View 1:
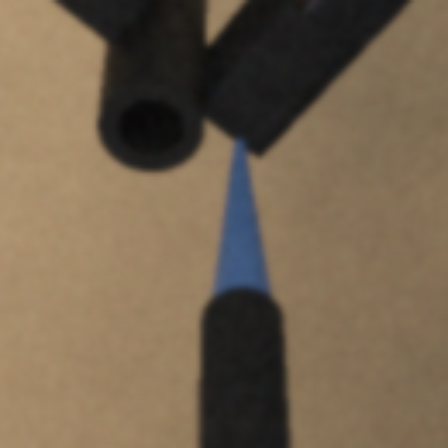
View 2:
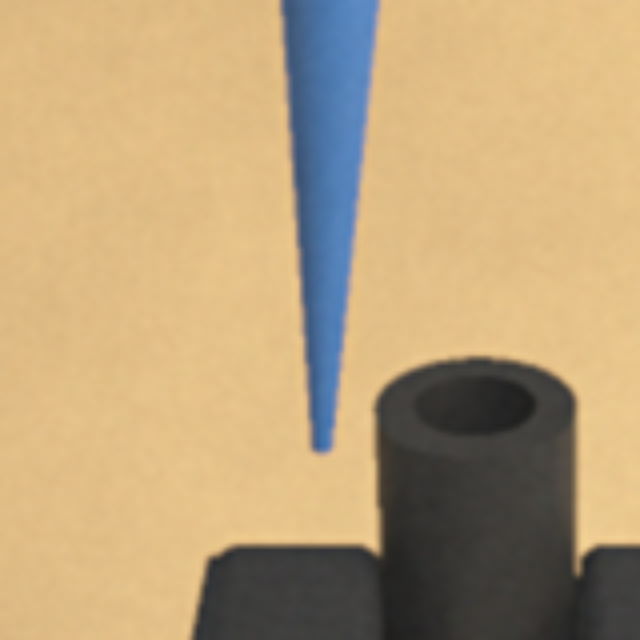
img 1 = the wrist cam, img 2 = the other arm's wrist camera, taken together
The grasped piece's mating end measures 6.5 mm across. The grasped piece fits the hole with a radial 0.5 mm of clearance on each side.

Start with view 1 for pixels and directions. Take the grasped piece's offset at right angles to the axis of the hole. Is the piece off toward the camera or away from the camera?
away from the camera
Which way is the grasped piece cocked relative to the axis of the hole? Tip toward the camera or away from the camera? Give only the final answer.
away
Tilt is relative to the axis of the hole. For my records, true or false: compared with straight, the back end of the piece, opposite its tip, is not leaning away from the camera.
True
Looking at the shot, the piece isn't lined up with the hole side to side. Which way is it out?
Right
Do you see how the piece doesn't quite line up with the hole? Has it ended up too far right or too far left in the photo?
It's ended up too far right.
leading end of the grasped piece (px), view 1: x=239, y=144
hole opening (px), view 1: x=151, y=127
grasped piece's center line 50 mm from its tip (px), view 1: x=243, y=388
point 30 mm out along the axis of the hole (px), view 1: x=140, y=283
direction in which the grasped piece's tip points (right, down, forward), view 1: [0.01, -0.53, 0.85]
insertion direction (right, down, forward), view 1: [0.01, -0.61, 0.79]
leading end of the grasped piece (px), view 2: x=321, y=447
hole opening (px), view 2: x=475, y=404
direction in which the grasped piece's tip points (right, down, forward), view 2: [-0.05, 0.89, 0.45]
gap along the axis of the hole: 0.02 cm
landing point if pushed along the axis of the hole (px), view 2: x=321, y=450
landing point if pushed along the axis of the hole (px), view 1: x=239, y=143
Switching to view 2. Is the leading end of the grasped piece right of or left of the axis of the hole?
left
